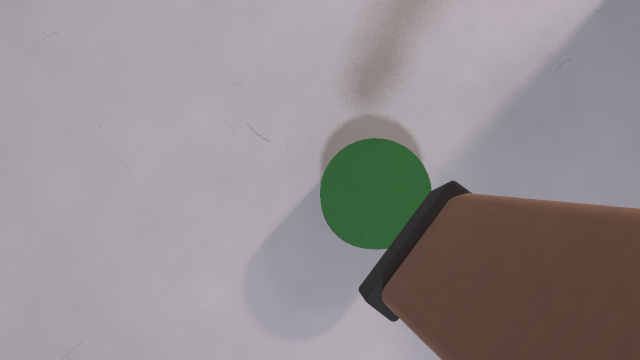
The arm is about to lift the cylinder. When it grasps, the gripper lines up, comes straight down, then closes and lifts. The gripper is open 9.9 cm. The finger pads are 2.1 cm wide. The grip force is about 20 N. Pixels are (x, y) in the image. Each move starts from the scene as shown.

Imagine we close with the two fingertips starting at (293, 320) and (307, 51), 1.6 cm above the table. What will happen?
A finger catches its edge, and pushes it aside.

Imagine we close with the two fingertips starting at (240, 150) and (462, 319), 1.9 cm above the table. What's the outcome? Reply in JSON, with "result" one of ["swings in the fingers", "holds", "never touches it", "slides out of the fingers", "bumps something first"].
{"result": "holds"}

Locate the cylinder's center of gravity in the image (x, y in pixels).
(372, 196)

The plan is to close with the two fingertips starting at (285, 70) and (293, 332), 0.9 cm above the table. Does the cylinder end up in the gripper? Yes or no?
No

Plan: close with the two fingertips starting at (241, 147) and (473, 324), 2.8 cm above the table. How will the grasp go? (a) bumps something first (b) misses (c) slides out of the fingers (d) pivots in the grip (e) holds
b

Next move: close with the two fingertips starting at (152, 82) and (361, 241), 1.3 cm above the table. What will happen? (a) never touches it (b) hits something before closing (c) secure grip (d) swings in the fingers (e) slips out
b

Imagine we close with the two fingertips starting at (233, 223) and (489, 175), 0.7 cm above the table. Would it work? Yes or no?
Yes

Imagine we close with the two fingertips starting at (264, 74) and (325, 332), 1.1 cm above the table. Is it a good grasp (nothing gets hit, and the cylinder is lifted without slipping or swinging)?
No
